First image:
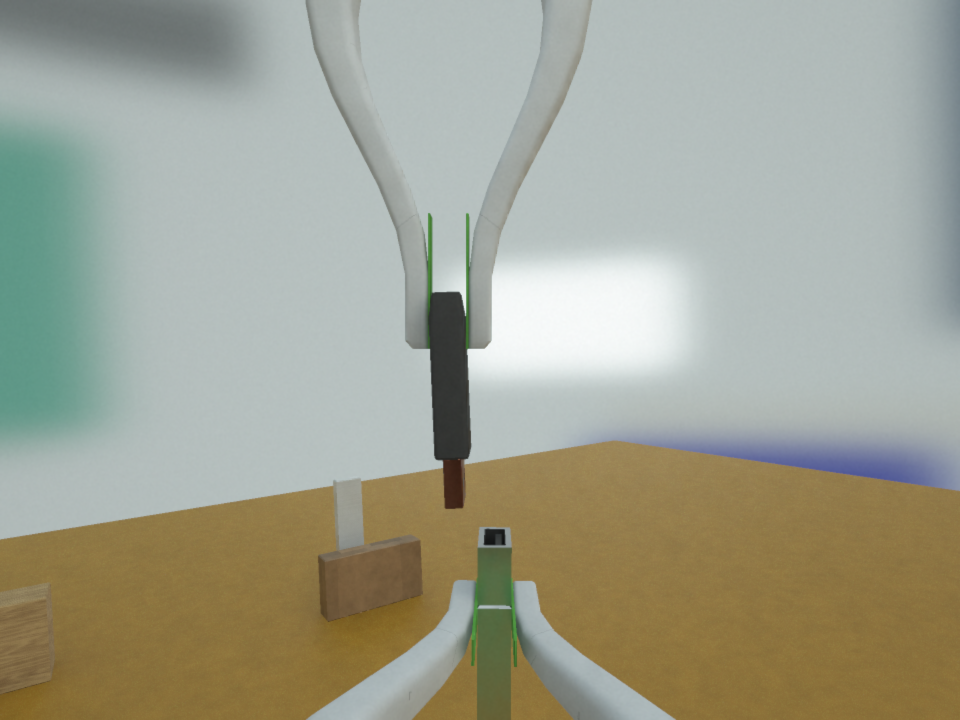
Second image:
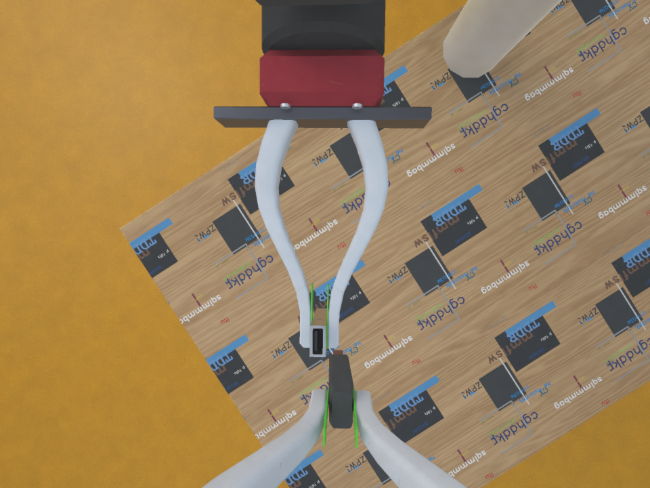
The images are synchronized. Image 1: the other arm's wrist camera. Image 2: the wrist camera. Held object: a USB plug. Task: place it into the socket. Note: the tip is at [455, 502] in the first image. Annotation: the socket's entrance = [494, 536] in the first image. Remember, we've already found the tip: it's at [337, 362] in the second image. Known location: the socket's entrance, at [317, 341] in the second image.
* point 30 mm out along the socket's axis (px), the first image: [495, 409]
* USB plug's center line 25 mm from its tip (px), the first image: [451, 402]
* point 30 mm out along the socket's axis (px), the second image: [312, 361]
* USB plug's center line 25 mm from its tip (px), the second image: [339, 382]
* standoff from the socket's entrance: 6.0 mm
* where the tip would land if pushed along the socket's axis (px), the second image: [337, 358]
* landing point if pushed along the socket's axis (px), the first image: [455, 526]
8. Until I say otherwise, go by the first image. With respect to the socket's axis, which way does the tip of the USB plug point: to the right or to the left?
right
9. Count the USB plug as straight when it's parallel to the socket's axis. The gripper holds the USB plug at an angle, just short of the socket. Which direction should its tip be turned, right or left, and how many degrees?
Left, 2.5 degrees
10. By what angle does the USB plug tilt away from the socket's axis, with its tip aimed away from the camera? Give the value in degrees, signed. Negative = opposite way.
0.8
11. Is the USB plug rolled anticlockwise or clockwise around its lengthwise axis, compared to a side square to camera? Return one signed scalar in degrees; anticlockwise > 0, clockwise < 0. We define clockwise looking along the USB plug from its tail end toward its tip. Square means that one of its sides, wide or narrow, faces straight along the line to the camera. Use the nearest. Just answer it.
-4.5
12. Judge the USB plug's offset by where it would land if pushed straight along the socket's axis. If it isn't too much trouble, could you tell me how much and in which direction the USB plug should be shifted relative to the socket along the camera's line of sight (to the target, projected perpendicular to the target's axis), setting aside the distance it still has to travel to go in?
8.5 mm toward the camera
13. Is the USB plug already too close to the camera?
No
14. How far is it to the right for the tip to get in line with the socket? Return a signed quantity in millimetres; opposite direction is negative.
9.5
